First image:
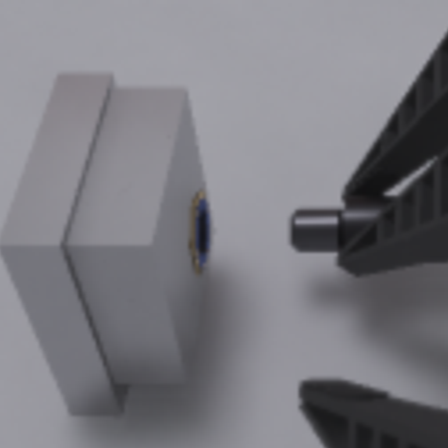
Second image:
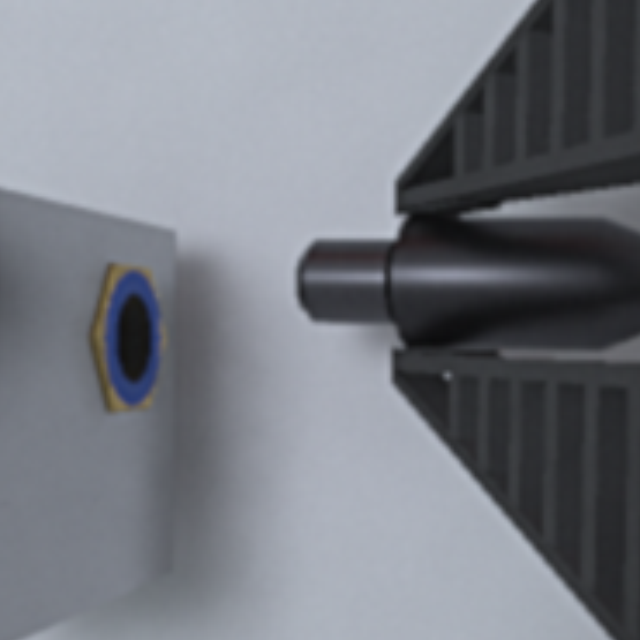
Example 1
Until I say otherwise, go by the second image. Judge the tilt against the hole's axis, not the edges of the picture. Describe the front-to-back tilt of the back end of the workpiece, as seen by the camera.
Leaning toward the camera
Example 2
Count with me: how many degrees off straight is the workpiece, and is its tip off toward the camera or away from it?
3 degrees, away from the camera.
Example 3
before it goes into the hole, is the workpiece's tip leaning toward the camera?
no
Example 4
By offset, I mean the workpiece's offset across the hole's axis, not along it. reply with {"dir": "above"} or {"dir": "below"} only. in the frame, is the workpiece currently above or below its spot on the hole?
{"dir": "above"}
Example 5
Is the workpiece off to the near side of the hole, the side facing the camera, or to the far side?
far
